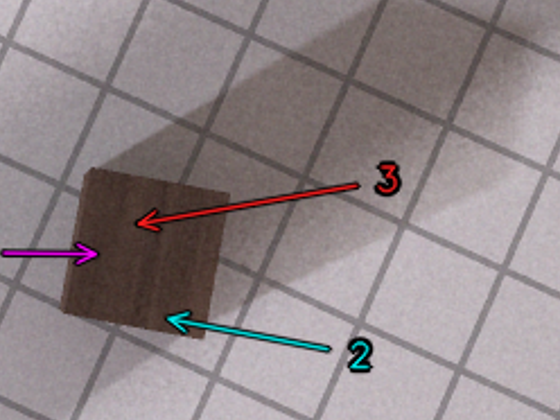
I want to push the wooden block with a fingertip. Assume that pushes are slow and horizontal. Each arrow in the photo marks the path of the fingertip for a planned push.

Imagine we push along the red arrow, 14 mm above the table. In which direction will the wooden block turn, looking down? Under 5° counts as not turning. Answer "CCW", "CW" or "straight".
CCW
